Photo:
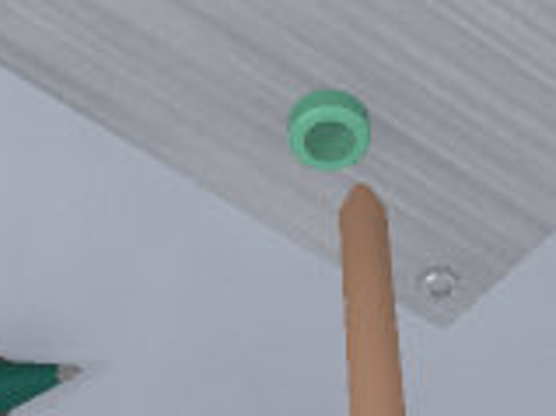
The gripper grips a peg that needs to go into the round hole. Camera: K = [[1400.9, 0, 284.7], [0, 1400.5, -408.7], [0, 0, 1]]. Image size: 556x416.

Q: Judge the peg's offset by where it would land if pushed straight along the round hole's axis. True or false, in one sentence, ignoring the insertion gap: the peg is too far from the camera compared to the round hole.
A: True, it is too far from the camera.
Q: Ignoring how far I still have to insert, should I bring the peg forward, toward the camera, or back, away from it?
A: I should bring it forward.
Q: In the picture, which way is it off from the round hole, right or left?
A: right
